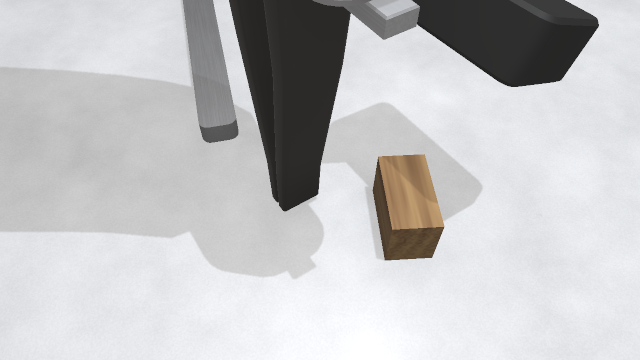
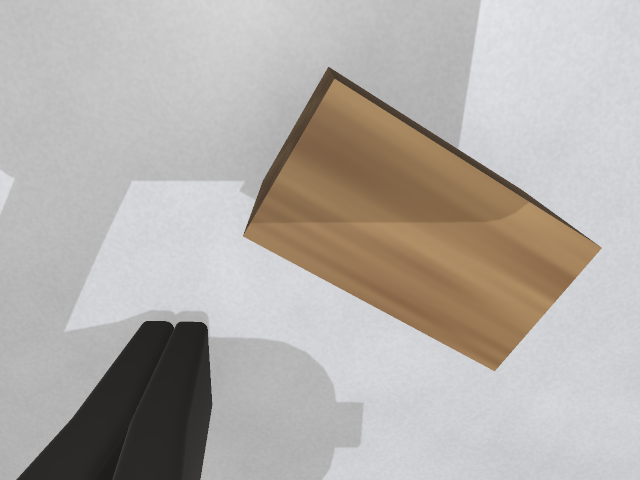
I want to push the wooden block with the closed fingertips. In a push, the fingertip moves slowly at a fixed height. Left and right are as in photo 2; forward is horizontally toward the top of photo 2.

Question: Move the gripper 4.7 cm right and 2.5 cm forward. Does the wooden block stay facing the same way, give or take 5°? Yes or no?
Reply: No

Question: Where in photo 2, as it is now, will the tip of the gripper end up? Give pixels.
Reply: [441, 245]

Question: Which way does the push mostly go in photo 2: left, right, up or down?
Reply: right

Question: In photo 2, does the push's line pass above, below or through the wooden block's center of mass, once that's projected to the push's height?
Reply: Below it
